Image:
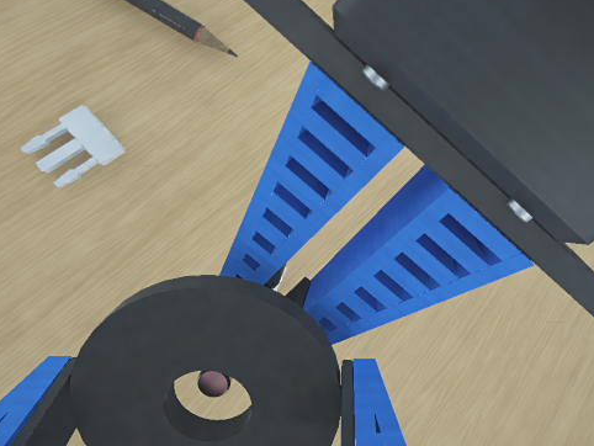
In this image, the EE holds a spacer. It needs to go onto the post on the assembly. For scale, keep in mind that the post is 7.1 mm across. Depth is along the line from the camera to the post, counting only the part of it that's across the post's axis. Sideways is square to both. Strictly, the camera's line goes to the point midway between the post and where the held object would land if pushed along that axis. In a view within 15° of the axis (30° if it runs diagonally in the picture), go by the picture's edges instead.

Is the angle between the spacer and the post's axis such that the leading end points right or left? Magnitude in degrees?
3 deg left
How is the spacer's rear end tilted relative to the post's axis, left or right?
Right
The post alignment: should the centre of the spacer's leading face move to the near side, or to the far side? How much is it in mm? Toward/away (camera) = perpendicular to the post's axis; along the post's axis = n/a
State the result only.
1.9 mm to the far side
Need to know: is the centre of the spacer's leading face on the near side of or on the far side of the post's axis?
Near side
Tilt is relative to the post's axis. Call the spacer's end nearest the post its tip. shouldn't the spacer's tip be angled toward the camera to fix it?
no
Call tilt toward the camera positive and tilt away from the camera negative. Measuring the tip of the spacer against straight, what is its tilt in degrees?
+3°
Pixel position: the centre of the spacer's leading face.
[215, 386]
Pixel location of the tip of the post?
[212, 384]
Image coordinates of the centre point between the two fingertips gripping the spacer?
[217, 372]
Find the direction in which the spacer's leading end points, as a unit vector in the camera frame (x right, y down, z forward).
[-0.03, -0.21, 0.98]
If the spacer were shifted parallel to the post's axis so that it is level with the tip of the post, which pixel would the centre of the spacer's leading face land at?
[219, 378]
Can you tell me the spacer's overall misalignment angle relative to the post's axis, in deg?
5
